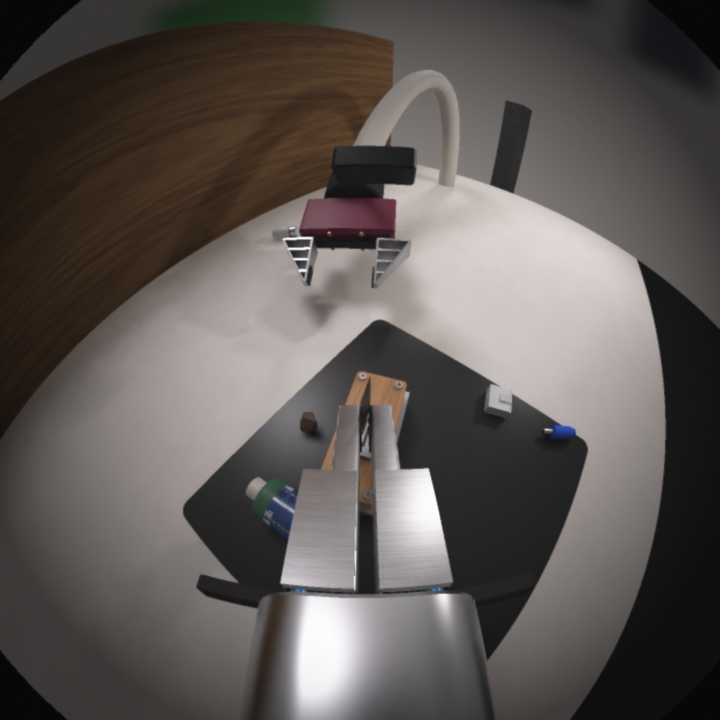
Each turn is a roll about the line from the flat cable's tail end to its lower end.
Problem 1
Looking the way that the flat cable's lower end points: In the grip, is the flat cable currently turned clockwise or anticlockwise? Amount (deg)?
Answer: 18 deg clockwise
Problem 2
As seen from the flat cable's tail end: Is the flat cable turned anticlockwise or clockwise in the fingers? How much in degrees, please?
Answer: 18 deg clockwise
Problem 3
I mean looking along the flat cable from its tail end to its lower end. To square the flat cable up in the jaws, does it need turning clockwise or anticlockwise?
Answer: Anticlockwise
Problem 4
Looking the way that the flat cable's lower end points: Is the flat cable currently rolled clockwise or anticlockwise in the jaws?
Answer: Clockwise
